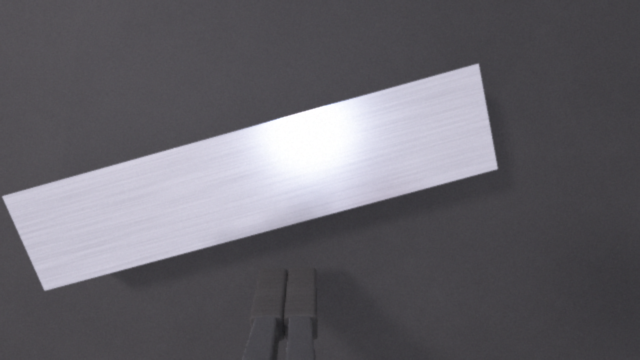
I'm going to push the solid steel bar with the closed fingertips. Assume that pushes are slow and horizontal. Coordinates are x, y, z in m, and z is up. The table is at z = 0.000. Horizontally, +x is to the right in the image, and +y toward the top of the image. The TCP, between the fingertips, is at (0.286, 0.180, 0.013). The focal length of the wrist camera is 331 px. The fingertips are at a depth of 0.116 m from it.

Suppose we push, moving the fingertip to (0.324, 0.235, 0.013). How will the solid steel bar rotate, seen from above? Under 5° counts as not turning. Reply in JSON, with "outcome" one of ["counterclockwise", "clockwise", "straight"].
{"outcome": "counterclockwise"}
